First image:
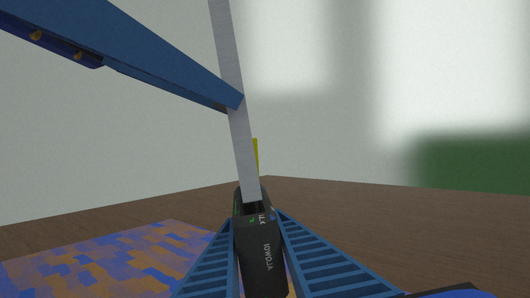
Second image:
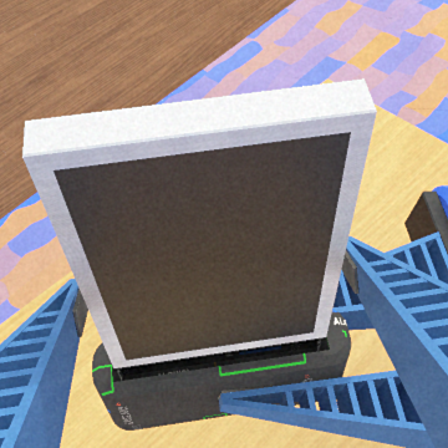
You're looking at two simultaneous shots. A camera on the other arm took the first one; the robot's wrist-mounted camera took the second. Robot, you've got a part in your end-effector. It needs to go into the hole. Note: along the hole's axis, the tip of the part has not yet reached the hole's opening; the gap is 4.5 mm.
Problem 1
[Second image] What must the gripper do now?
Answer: It's lined up and straight, so guide it straight in.
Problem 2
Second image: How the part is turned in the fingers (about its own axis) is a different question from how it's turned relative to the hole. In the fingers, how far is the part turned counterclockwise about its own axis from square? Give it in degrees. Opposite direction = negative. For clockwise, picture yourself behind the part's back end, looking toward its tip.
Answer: 0.0
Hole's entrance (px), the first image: [250, 196]
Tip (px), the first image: [250, 187]
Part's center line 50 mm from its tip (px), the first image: [232, 87]
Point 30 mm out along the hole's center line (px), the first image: [239, 137]
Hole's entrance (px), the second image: [219, 348]
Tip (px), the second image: [219, 339]
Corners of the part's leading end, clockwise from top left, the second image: [113, 341], [319, 311], [326, 337], [114, 369]
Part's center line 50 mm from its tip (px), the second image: [211, 253]
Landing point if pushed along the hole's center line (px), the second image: [219, 345]
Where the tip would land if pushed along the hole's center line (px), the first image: [251, 196]
